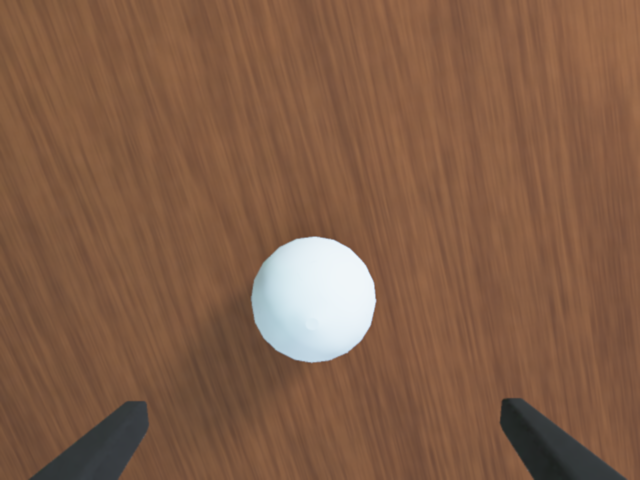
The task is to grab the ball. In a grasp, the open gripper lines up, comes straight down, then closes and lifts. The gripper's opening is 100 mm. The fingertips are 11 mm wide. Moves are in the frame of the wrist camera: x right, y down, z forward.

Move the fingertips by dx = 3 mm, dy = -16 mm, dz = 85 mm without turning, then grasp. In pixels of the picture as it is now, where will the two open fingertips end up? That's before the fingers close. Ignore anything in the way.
(225, 309) and (430, 307)

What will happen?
It's held firmly, and lifts cleanly.
